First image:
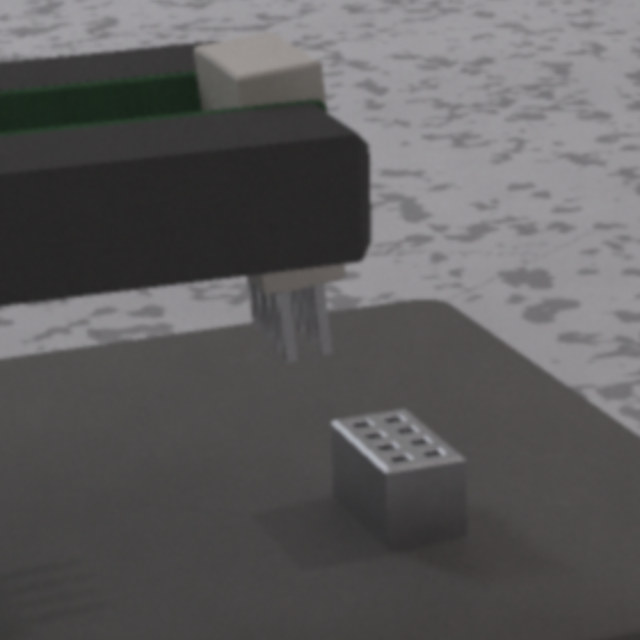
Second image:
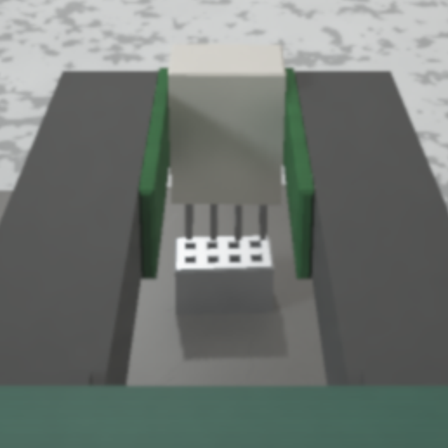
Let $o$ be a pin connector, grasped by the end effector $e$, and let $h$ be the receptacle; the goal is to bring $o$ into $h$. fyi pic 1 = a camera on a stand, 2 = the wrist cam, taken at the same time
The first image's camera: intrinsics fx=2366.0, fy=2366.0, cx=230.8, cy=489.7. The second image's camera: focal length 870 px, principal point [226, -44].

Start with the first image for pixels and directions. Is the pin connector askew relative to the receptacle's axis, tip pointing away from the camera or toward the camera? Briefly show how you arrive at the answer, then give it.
If it were straight, the pin connector would be seen about 72° from end-on
It's seen about 70° from end-on
Its tail end leans 72 - 70 = 2° toward the camera, so its tip points away from the camera
=> Away

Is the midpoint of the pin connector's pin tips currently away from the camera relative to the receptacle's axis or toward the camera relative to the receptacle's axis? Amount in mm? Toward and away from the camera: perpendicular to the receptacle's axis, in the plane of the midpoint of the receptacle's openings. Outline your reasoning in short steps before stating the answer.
The first image: tip at [292, 339], receptacle at [396, 437]
The second image: tip at [226, 229], receptacle at [223, 251]
Let g be the gap along the axis, d the offset away from the first image's camera, and s the offset to the right in the first image
s ≈ -10.1 mm
In the first image it looks 9.7 mm out along the axis: 0.93 g + 0.36 d + 0.01 s = 9.7
In the second image it looks 0.4 mm across the axis (right is positive): -0.95 d + 0.31 s = 0.4
Solving: g = 12.0 mm, d = -3.7 mm
=> Toward, 3.7 mm

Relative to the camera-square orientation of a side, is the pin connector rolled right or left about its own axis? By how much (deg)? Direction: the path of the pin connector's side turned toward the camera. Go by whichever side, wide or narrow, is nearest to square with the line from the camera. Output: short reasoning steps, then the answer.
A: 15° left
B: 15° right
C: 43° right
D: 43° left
Across its tip, its midline runs from [269, 344] to [314, 334]
Square to the camera, that would run from [268, 342] to [315, 336]
So it's rolled about 15° right
=> B

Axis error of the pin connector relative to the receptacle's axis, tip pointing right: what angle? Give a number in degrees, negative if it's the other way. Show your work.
Tip at [292, 339]
20 mm back along its center line: [266, 141]
If it were straight, that would be at [284, 138]
The difference has a component of 18.0 px left
At about 10.63 px/mm, that's 18.0 / 10.63 = 1.7 mm
Its tail end leans asin(1.7 / 20) = 5° that way, so its tip points right
=> 5

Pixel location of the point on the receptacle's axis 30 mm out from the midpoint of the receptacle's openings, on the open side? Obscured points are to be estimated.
[391, 144]

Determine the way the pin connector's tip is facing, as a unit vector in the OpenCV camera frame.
[0.13, 0.91, 0.40]

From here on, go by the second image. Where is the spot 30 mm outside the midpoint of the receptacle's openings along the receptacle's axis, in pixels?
[223, 82]

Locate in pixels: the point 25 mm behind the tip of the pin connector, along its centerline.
[226, 80]

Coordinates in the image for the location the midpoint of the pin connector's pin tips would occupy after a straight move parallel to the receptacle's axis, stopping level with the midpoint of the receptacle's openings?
[226, 297]

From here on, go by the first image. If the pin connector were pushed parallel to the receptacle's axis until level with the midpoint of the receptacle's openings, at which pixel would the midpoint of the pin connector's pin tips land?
[296, 453]

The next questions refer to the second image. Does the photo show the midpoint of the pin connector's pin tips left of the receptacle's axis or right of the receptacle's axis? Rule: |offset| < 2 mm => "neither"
neither

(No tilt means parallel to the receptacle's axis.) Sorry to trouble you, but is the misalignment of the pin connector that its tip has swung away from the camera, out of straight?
Yes

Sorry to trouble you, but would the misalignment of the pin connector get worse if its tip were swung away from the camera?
Yes
